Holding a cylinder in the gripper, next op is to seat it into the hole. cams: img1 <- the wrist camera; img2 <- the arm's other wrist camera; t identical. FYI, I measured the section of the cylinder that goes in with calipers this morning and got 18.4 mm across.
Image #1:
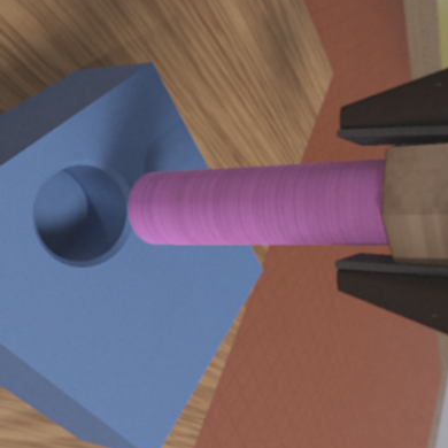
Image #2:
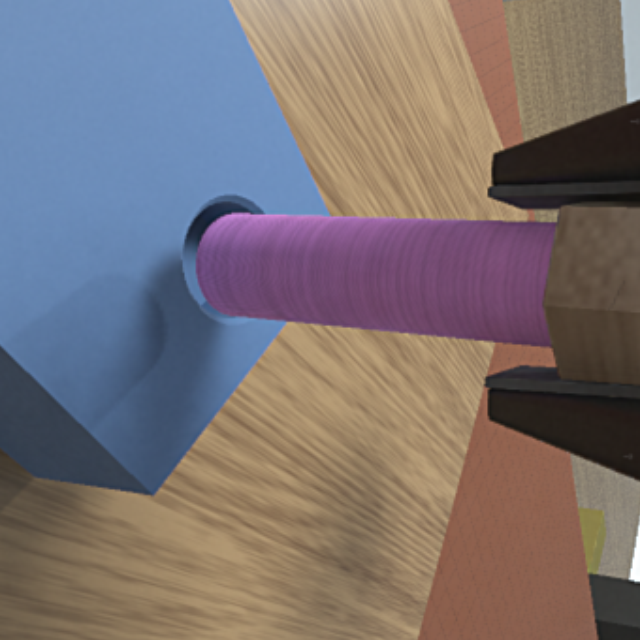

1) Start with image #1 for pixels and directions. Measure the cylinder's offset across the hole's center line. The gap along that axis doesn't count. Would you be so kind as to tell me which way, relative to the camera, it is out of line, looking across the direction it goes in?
Away from the camera

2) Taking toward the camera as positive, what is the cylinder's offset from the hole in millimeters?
-10.3 mm

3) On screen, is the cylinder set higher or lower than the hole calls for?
higher

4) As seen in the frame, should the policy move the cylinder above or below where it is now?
Below

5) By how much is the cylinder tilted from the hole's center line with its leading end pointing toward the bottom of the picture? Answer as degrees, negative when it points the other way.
3

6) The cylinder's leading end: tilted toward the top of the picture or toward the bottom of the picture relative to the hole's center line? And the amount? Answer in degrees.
down, 3°

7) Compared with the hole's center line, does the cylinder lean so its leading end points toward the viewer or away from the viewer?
toward
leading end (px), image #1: x=157, y=208
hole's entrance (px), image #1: x=89, y=213
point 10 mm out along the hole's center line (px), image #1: x=120, y=214
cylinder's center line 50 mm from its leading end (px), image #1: x=341, y=203
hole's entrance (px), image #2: x=236, y=260
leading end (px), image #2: x=239, y=265
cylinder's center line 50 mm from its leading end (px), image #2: x=493, y=281
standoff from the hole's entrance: 10.5 mm
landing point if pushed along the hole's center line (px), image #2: x=193, y=264
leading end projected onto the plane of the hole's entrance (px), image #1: x=126, y=207

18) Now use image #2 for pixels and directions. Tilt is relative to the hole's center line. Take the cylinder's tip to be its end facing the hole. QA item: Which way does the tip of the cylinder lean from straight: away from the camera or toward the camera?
The tip leans 2° away from the camera.
